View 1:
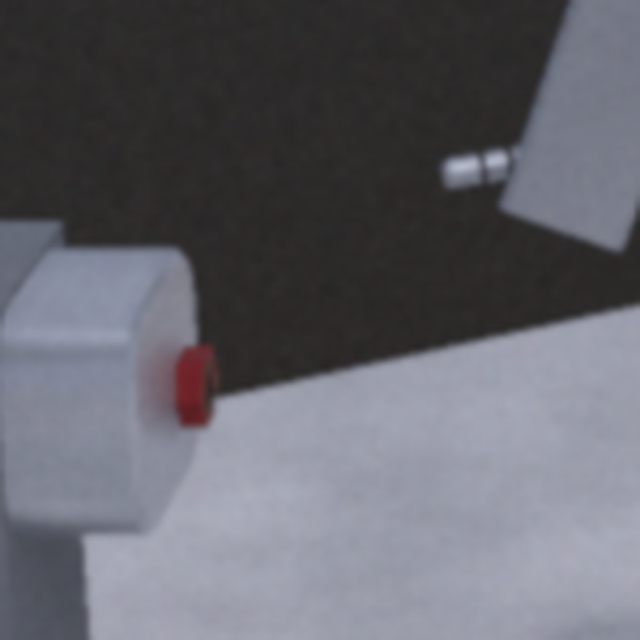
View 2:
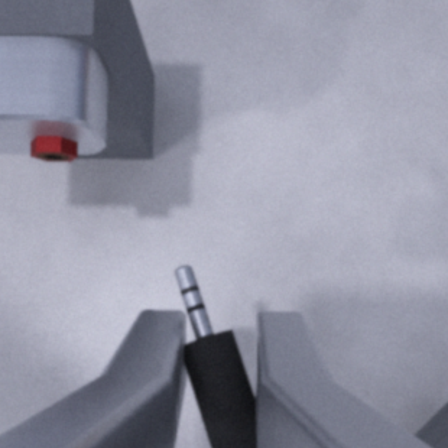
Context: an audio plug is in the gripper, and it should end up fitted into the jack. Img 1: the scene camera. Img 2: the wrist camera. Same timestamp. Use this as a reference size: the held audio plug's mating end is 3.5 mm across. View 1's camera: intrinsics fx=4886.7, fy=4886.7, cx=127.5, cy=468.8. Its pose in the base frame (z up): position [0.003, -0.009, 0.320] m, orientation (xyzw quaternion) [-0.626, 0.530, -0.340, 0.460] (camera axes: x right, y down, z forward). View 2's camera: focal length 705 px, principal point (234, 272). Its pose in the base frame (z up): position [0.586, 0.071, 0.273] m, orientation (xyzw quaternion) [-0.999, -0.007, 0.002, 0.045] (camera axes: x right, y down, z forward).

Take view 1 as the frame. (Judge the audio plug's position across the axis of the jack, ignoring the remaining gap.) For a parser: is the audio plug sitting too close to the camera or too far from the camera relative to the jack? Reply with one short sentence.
It is too far from the camera.
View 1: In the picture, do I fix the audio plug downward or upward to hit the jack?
Fix it downward in the picture.
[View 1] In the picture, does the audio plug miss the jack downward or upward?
It misses upward in the picture.
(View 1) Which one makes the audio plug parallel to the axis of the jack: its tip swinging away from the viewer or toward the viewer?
away
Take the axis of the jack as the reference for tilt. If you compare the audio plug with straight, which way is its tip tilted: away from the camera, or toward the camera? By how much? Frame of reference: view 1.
Toward the camera, 17.1 degrees
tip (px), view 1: (444, 174)
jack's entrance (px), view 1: (209, 388)
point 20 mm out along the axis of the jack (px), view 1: (372, 390)
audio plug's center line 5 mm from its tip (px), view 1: (483, 167)
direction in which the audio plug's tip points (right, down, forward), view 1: [-0.98, 0.18, -0.07]
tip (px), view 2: (182, 267)
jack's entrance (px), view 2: (53, 157)
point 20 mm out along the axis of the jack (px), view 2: (50, 249)
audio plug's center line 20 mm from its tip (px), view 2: (216, 370)
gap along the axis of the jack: 25.0 mm
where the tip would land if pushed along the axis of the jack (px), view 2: (184, 135)
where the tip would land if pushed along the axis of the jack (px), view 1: (246, 174)
